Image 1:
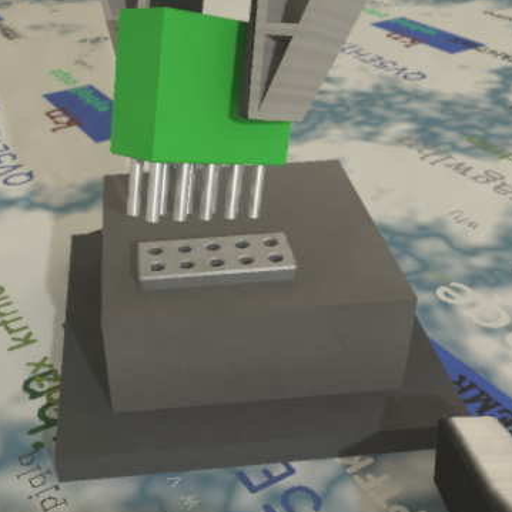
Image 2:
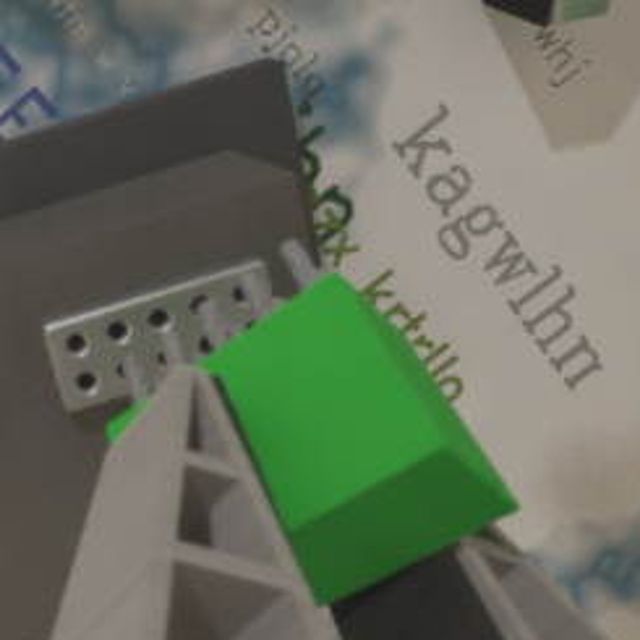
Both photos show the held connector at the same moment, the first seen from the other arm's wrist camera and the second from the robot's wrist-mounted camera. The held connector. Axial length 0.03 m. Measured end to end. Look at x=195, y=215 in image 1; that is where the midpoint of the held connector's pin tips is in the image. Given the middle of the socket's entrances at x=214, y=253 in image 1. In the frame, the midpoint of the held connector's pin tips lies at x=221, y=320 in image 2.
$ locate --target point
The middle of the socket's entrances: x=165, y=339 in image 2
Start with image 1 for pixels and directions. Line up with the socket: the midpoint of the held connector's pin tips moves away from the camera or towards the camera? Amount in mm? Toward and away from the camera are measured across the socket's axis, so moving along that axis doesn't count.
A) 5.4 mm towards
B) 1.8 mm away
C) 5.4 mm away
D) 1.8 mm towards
C
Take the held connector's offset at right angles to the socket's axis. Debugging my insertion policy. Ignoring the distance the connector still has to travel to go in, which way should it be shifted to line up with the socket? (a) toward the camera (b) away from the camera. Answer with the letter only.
b
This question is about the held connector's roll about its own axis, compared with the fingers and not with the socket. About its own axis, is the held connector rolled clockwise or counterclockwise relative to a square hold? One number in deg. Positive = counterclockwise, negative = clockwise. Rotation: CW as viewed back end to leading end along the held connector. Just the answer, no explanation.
-19.2
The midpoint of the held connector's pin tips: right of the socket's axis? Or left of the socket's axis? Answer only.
left
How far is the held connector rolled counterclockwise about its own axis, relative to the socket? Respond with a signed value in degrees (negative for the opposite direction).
32.0
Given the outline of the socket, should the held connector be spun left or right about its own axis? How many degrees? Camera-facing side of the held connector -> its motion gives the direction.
left, 32.0°
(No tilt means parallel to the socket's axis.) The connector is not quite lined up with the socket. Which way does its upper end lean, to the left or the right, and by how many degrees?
To the right, 6.9°
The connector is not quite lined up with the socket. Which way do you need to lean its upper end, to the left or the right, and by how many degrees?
To the left, 6.9°
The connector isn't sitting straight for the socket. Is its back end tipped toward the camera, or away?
Away
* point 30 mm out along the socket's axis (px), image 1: x=212, y=84
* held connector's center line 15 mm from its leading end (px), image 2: x=267, y=425
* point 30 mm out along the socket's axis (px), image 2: x=280, y=457
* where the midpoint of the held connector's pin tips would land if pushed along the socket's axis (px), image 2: x=185, y=291
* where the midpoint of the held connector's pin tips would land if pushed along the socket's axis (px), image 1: x=197, y=271
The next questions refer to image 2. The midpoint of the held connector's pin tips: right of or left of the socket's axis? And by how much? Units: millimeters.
right, 1.9 mm
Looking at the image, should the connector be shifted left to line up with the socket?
Yes
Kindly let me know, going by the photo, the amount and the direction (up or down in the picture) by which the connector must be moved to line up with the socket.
Down, 5.9 mm
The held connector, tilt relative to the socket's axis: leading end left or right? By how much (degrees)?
right, 2.5°
